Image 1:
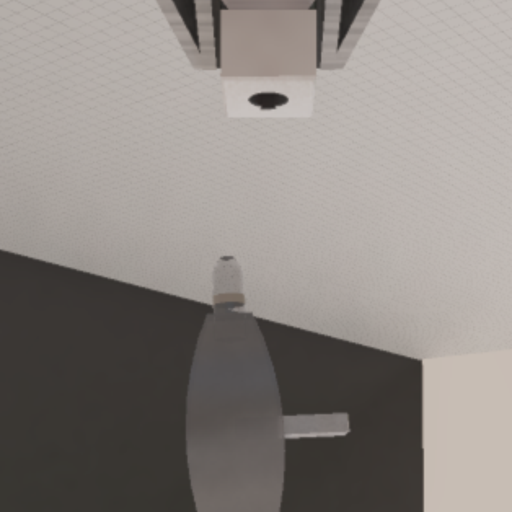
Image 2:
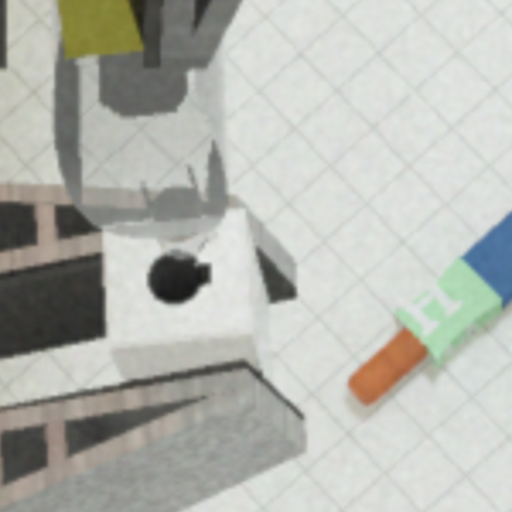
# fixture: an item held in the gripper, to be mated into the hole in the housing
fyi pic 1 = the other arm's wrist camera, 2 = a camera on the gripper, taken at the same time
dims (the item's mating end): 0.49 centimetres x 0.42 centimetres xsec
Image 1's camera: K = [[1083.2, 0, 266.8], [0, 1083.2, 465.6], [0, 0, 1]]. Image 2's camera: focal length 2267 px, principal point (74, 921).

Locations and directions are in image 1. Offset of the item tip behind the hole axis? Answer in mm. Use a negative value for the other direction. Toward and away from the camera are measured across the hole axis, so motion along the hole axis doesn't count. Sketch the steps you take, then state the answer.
Image 1: tip at (226, 257), hole at (268, 100)
Image 2: tip at (186, 245), hole at (175, 277)
Let g be the gap along the axis, d the offset away from image 1's camera, and s the offset to the right in image 1
s ≈ -5.4 mm
In image 1 it looks 19.7 mm out along the axis: 0.93 g + 0.37 d + 0.01 s = 19.7
In image 2 it looks 1.7 mm across the axis (right is positive): 0.96 d + 0.29 s = 1.7
Solving: g = 19.9 mm, d = 3.4 mm
Answer: 3.4
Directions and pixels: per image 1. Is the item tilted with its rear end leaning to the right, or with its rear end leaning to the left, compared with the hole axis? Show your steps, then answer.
Tip at (226, 257)
30 mm back along its center line: (237, 485)
If it were straight, that would be at (226, 486)
The difference has a component of 10.9 px to the right
At about 7.69 px/mm, that's 10.9 / 7.69 = 1.4 mm
Its rear end leans asin(1.4 / 30) = 3° that way, so its tip points to the left
Answer: Right
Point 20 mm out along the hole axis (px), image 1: (268, 253)
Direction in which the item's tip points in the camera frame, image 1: [-0.05, -1.00, 0.05]
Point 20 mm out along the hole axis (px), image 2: (142, 185)
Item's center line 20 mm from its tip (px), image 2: (150, 125)
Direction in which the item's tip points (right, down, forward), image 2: [0.18, 0.15, 0.97]
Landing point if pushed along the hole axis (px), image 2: (215, 331)
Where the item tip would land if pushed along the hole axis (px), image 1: (227, 109)
